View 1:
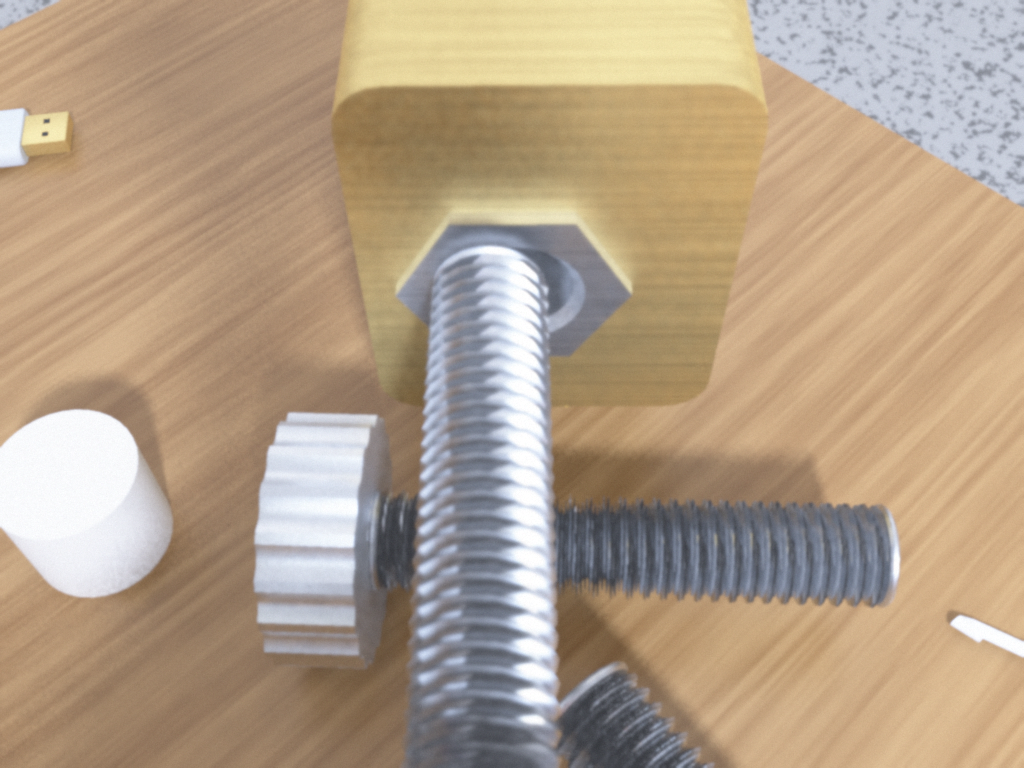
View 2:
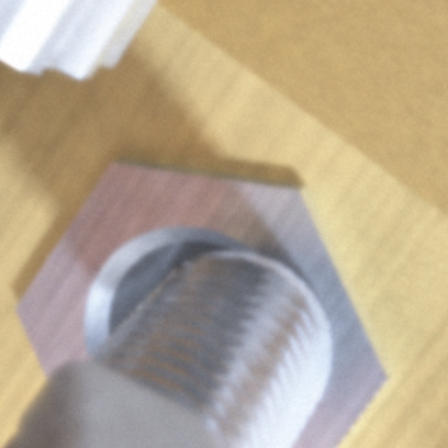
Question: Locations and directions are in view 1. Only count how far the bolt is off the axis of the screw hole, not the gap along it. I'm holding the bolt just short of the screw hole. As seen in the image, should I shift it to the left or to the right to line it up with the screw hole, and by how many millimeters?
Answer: To the right, 4.1 mm
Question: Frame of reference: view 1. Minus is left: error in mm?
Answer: -4.1 mm
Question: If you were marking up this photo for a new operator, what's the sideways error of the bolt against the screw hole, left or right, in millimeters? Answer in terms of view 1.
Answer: Left, 4.1 mm
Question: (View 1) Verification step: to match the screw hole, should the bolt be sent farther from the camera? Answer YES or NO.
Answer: YES
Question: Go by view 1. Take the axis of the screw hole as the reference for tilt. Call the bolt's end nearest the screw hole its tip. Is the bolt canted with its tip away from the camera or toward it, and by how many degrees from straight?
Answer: Tip away from the camera, 5°
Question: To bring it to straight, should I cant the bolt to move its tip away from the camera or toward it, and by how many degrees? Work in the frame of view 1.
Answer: Tip toward the camera, 5°
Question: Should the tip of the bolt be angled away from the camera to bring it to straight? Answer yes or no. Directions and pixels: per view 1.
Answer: no
